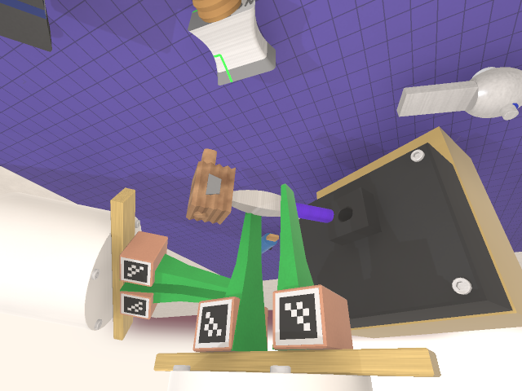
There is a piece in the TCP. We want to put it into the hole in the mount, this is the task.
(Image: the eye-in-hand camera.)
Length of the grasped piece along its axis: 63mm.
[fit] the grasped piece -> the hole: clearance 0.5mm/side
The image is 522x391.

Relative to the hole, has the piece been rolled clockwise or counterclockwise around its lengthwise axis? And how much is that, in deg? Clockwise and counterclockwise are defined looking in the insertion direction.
clockwise, 10°
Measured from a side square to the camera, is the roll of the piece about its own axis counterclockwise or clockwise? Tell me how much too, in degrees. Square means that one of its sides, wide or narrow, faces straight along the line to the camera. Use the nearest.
counterclockwise, 21°
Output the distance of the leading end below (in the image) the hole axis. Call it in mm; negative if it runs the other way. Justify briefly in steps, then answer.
Leading end at (329, 216), hole at (344, 214)
Gap along the axis ≈ 12.9 mm
Pushed straight in, it lands at (346, 224)
Its miss has a component of 8.3 px down in the image
Scale that way ≈ 2.03 px/mm
Offset = 8.3 / 2.03 = 4.1 mm
So: 4.1
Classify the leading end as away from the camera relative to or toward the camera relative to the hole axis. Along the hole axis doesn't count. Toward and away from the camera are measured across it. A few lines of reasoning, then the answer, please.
Leading end at (329, 216), hole at (344, 214)
Gap along the axis ≈ 12.9 mm
Pushed straight in, it lands at (346, 224)
Its miss has a component of 6.1 px toward the camera
Scale that way ≈ 1.58 px/mm
Offset = 6.1 / 1.58 = 3.9 mm
So: toward
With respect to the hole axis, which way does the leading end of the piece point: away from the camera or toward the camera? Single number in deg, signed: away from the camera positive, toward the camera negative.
-14
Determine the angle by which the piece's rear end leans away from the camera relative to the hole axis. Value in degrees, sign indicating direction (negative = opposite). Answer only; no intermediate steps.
14
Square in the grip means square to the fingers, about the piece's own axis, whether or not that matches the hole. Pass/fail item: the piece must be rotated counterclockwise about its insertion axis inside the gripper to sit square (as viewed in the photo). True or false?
True
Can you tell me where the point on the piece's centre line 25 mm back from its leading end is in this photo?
(279, 207)
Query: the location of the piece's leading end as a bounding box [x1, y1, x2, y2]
[325, 209, 334, 222]
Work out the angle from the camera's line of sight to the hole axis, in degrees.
42°
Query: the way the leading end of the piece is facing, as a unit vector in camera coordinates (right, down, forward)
[0.94, 0.18, 0.29]
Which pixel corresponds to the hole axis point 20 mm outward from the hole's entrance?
(317, 201)
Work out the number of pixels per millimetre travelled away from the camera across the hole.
1.5
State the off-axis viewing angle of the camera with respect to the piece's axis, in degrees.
60°
